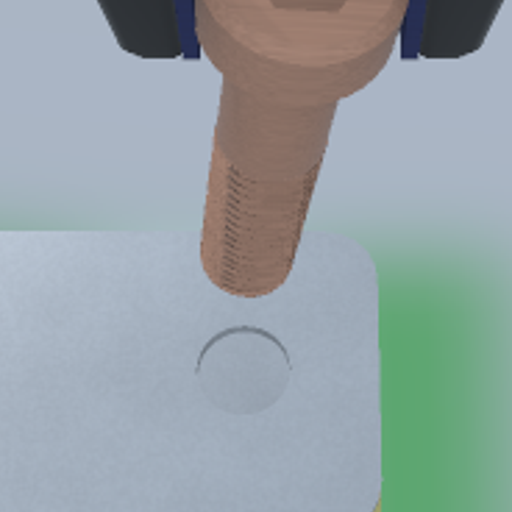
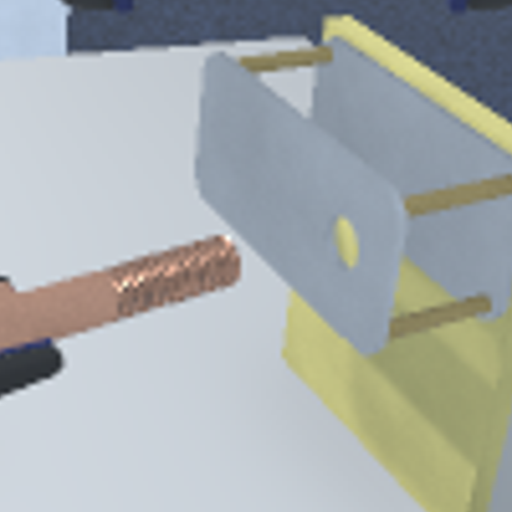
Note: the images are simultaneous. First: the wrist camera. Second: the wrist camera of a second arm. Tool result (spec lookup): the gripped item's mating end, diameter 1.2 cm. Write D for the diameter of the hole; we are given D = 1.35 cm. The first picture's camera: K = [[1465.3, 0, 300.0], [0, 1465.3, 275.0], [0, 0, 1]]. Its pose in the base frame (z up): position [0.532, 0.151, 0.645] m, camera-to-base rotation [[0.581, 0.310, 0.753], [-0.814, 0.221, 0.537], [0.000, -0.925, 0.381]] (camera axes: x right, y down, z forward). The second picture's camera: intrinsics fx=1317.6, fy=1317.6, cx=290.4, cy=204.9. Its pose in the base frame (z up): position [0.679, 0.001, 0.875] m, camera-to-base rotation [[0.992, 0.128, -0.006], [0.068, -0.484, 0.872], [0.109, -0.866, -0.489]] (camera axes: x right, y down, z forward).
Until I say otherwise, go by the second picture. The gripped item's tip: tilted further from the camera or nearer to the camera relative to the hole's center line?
Further

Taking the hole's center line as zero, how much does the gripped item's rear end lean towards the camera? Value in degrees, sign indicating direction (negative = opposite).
+6

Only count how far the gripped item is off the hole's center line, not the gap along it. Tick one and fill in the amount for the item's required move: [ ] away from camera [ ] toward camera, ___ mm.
Away from camera, 4 mm

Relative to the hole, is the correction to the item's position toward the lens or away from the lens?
Away from the lens

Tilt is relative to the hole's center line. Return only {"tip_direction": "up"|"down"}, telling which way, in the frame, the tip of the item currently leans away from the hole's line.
{"tip_direction": "up"}

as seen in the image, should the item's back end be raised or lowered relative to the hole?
it should be raised.
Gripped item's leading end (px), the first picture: [246, 255]
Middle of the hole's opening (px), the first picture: [243, 370]
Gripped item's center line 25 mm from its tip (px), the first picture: [265, 162]
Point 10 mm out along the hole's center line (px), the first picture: [240, 346]
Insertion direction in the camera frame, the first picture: [0.00, 0.38, 0.92]
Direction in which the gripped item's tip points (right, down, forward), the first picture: [-0.12, 0.39, 0.91]
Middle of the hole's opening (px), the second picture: [341, 243]
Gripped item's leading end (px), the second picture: [227, 259]
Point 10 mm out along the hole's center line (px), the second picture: [306, 251]
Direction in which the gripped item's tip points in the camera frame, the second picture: [0.78, -0.22, 0.59]
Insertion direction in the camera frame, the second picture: [0.85, -0.18, 0.50]
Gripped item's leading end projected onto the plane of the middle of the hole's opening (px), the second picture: [347, 232]
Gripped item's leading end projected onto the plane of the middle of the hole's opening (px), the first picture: [254, 344]

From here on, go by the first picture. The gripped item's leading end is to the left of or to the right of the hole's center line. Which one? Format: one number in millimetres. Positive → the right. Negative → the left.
+2

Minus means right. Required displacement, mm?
2 mm
